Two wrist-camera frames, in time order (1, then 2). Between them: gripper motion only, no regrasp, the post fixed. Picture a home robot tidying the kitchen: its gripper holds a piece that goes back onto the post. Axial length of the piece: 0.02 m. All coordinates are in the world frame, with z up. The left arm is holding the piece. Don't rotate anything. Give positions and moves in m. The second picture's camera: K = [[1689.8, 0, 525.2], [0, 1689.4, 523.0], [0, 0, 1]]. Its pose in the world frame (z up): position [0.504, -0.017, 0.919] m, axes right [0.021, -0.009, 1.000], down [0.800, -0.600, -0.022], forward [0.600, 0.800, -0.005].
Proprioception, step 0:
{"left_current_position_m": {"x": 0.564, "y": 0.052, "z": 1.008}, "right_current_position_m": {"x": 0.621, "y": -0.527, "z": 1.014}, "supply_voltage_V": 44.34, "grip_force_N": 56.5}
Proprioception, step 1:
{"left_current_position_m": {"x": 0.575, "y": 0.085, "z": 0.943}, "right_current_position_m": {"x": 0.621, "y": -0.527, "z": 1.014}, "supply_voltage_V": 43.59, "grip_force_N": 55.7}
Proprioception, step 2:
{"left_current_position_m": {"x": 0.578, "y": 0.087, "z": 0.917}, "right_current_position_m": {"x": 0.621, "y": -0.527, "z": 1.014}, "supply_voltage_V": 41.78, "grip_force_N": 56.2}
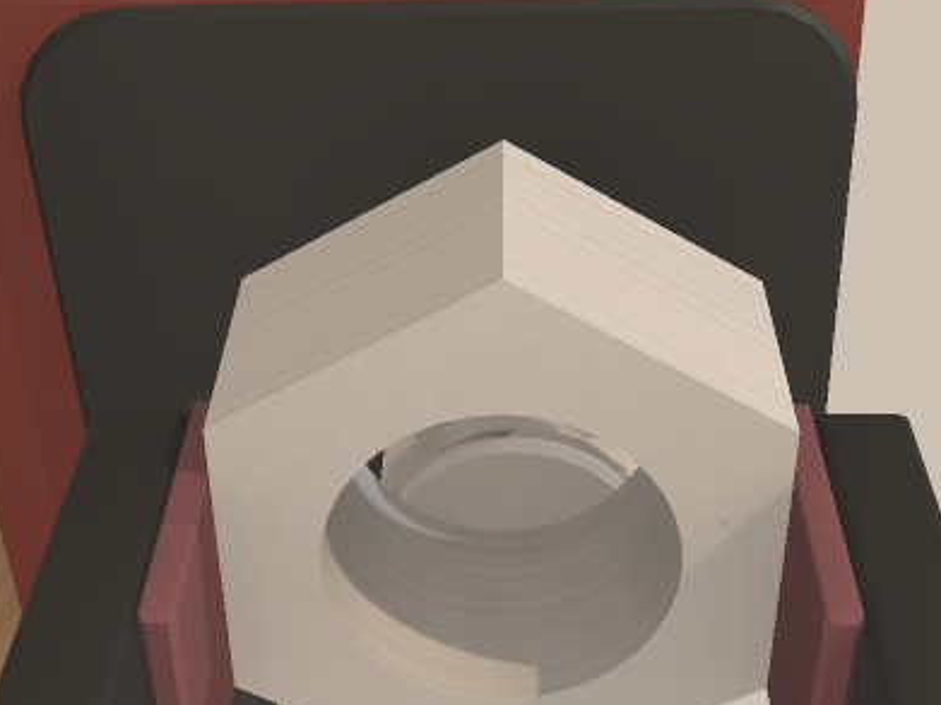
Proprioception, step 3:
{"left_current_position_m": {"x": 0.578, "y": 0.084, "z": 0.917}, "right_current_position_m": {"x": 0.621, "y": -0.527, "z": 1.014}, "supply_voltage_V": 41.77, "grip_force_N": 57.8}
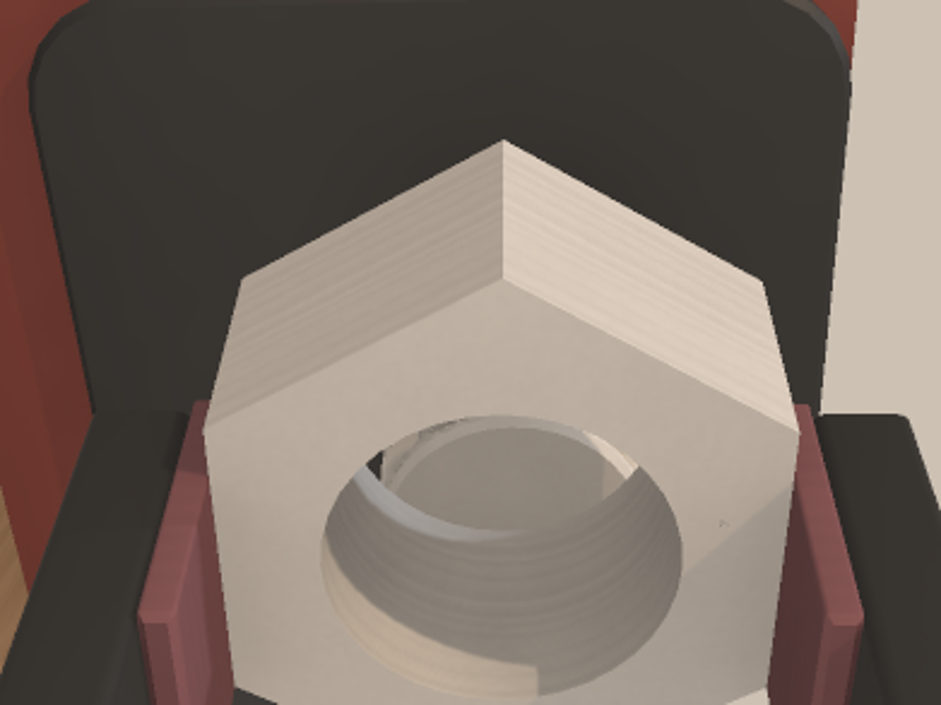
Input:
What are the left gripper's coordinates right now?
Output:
{"x": 0.578, "y": 0.084, "z": 0.917}

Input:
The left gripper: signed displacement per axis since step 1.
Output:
{"x": 0.003, "y": -0.001, "z": -0.026}

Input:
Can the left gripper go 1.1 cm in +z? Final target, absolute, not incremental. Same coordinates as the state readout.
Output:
{"x": 0.578, "y": 0.084, "z": 0.928}
